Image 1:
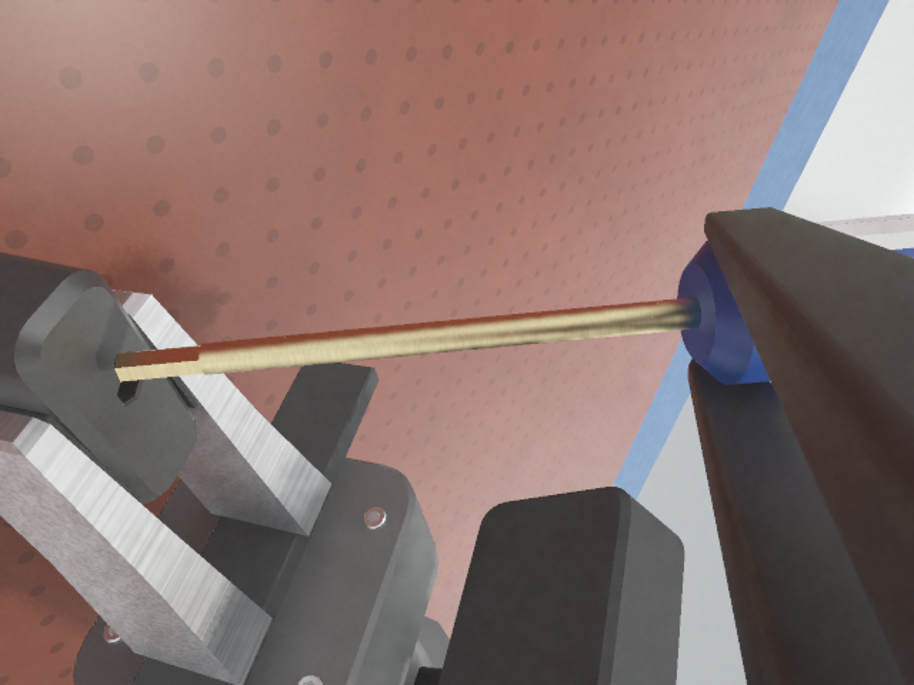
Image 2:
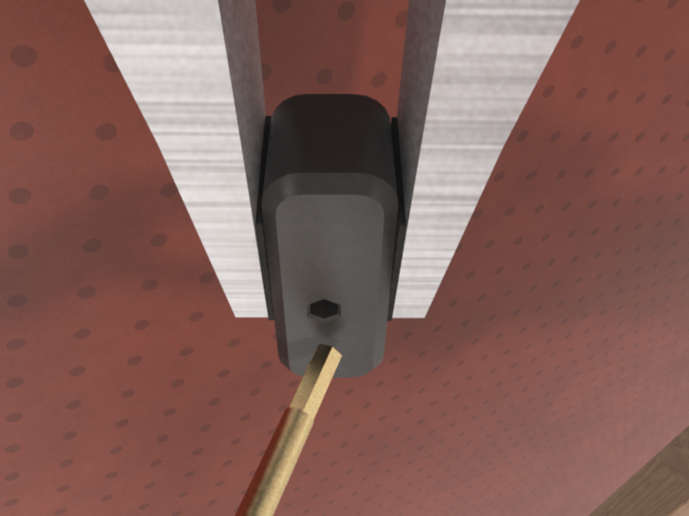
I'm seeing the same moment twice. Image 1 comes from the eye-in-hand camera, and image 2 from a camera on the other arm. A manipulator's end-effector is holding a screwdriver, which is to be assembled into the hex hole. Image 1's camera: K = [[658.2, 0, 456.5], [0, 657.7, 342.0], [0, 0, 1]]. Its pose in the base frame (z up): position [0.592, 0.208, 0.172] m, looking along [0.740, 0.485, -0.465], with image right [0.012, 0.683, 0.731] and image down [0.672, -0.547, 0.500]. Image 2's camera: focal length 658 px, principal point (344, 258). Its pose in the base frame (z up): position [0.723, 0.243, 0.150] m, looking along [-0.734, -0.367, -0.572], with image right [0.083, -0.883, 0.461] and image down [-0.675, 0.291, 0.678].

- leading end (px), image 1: (120, 366)
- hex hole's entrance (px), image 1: (130, 388)
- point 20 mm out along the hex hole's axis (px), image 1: (273, 422)
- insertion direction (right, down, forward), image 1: [-0.96, -0.20, 0.19]
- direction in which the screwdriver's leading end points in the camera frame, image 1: [-1.00, 0.09, -0.02]
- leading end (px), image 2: (329, 351)
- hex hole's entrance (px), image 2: (324, 311)
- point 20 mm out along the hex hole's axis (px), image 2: (321, 461)
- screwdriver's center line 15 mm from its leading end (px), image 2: (282, 453)
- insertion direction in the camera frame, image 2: [-0.01, -0.74, 0.68]
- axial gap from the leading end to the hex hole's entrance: 2.0 mm
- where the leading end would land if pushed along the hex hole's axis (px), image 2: (329, 339)
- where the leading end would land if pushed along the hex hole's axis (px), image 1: (106, 363)
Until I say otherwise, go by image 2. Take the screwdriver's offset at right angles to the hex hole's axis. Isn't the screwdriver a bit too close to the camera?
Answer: No
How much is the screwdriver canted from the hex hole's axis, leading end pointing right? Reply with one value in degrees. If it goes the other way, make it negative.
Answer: 21
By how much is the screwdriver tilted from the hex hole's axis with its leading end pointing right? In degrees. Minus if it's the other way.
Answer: 21
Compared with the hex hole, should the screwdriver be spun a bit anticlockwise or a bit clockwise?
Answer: anticlockwise
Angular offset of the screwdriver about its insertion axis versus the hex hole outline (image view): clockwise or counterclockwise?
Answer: clockwise
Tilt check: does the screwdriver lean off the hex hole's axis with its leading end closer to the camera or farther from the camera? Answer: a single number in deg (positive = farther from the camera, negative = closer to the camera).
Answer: -1
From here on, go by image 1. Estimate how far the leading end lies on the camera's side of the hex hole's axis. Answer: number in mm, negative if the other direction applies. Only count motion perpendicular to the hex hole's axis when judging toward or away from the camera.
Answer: 5.7
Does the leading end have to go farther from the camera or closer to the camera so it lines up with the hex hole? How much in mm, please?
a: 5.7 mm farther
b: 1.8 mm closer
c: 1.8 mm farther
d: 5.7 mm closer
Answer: a
